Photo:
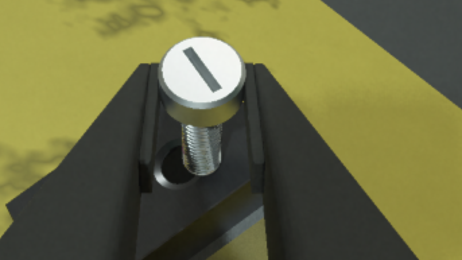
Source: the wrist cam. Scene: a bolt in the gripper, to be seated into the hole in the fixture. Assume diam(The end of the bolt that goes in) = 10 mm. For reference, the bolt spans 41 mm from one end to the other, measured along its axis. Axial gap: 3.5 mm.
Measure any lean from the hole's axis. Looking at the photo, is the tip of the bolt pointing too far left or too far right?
It's pointing too far left.
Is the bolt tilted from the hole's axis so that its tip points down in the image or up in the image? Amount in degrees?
5.5° down
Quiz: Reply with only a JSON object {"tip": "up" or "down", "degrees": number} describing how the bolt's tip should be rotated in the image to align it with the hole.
{"tip": "up", "degrees": 5.5}
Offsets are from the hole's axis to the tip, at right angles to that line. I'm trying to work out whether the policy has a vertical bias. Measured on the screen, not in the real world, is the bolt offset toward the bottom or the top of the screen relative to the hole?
Bottom
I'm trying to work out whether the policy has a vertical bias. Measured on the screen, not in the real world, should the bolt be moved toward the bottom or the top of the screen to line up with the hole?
Top
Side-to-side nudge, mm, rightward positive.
-7 mm
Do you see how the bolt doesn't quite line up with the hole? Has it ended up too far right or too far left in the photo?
It's ended up too far right.
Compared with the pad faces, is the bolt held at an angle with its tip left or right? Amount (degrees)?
0.0°
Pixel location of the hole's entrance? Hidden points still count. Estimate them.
(179, 163)
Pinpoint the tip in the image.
(201, 159)
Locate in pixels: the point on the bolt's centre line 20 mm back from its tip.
(201, 118)
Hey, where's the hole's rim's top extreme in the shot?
(179, 144)
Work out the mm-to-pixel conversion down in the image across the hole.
3.5
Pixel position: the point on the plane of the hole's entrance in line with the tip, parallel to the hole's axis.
(205, 164)
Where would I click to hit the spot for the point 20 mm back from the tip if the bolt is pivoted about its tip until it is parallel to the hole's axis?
(176, 127)
